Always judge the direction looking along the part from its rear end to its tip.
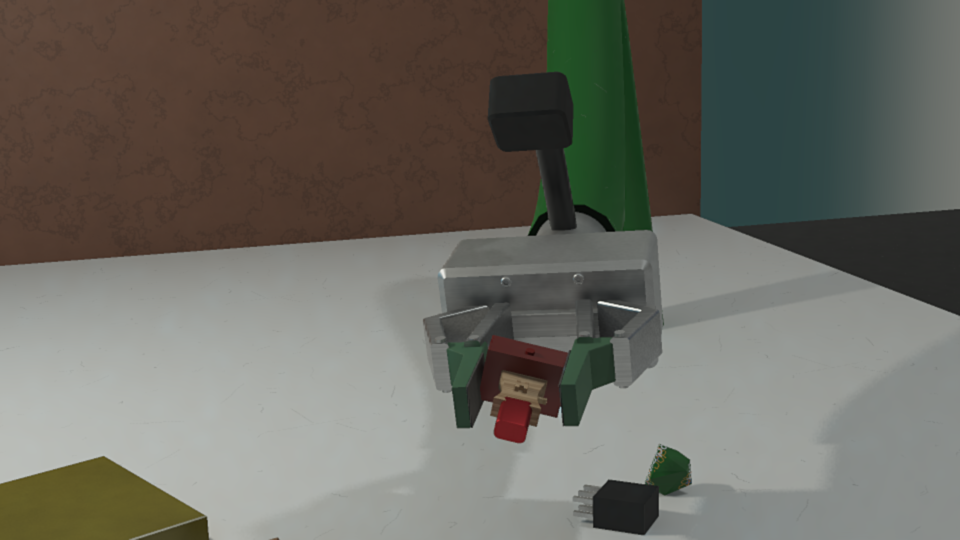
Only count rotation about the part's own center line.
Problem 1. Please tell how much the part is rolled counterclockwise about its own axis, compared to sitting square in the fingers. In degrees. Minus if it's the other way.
17
